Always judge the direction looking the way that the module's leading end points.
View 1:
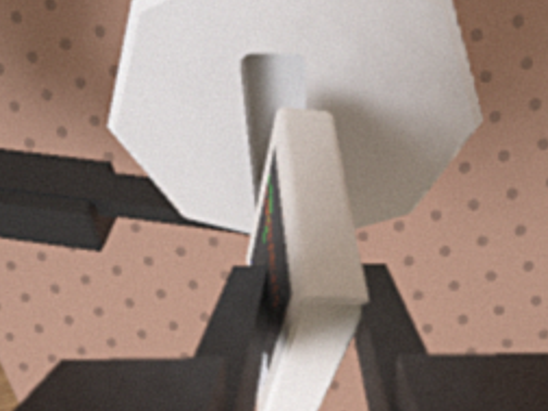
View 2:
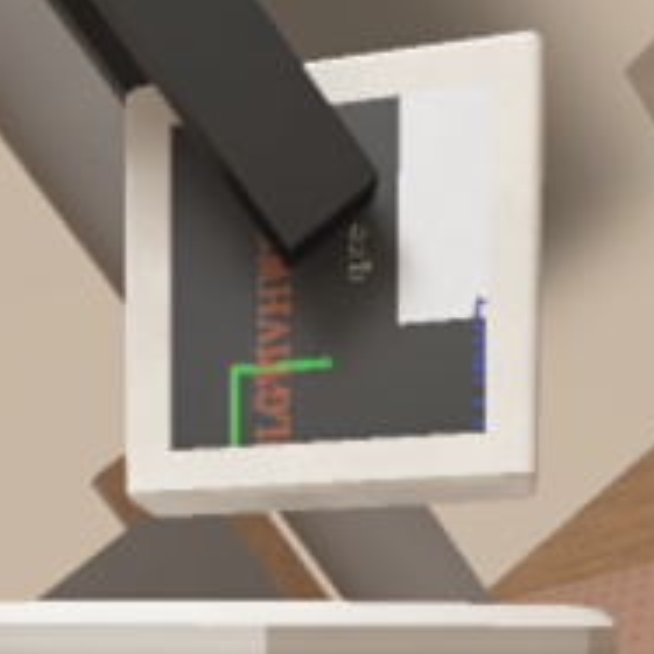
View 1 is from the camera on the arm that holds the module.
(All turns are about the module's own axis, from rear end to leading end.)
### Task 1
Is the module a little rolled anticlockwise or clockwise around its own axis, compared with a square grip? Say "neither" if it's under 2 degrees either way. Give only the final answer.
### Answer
Clockwise

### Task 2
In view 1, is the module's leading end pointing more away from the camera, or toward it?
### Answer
Away
